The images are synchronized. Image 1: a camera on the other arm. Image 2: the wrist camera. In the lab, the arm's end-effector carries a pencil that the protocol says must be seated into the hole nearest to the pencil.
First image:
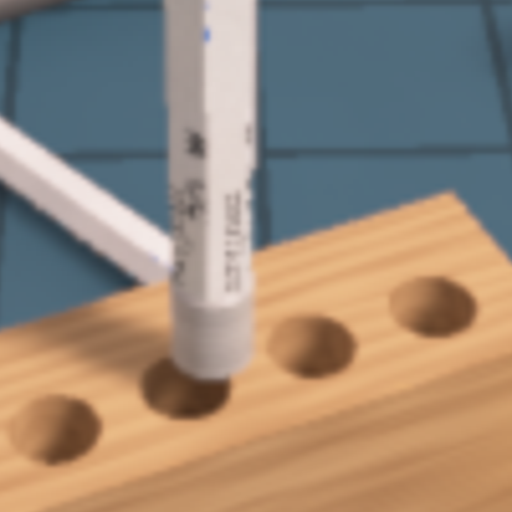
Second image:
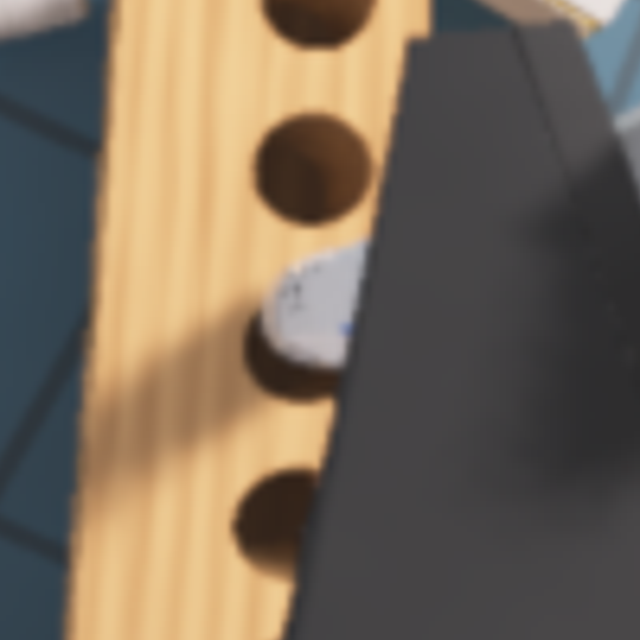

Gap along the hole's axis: 4.7 mm
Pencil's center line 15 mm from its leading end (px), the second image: (337, 307)
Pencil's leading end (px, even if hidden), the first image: (212, 355)
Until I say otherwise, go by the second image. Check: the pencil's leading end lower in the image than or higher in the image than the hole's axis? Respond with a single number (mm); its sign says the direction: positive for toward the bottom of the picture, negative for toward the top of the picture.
-3.6
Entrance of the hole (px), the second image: (305, 346)
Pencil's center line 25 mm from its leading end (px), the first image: (211, 206)
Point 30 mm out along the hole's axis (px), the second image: (354, 346)
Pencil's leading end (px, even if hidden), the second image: (317, 310)
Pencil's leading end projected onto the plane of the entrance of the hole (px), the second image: (310, 311)
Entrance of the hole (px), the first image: (185, 386)
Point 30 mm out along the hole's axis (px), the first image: (184, 213)
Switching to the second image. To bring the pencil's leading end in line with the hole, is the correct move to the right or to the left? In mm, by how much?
0.6 mm left
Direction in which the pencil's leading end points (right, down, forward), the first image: [0.04, 0.71, 0.70]
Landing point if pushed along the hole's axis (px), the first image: (212, 380)
